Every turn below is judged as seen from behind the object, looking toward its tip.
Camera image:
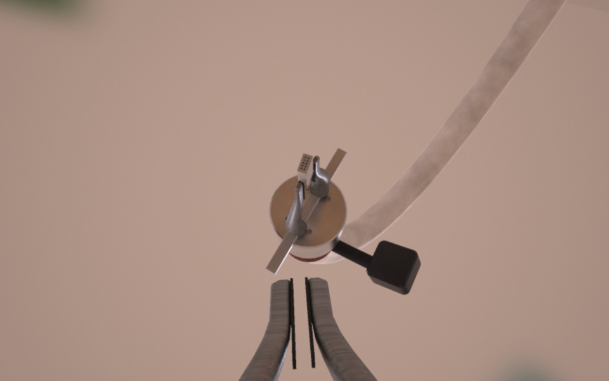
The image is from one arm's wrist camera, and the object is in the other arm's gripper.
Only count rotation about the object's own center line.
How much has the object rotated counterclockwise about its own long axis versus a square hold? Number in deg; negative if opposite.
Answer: -11
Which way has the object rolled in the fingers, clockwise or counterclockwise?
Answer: Clockwise
